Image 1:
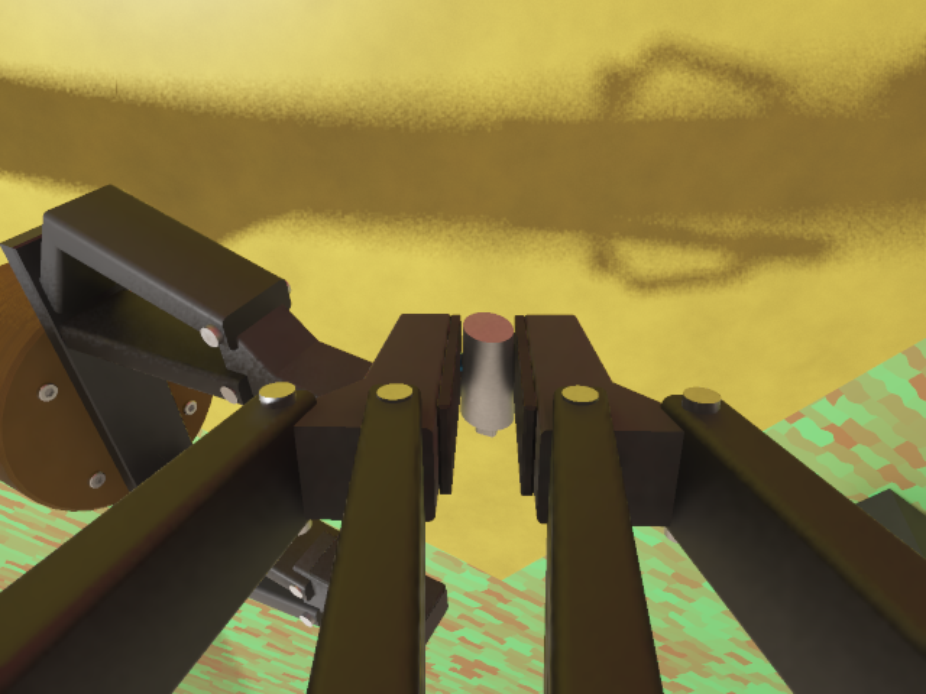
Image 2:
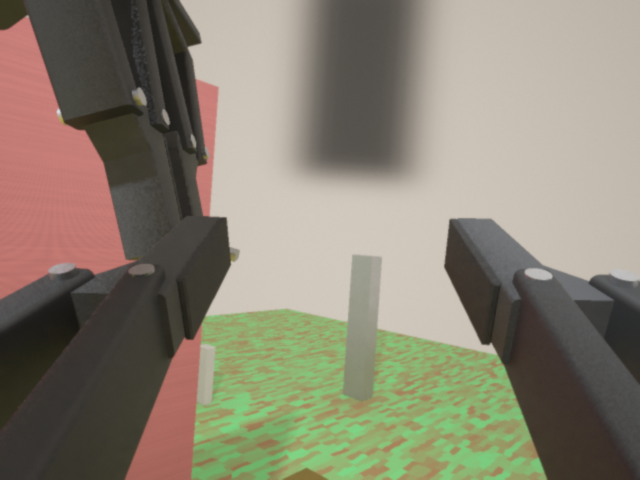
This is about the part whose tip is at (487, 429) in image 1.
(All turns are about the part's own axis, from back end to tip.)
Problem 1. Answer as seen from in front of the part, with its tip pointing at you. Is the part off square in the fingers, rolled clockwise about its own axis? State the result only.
No

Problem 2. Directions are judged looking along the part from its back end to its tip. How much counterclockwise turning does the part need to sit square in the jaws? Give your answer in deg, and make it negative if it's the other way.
17

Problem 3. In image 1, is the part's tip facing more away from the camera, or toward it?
Away
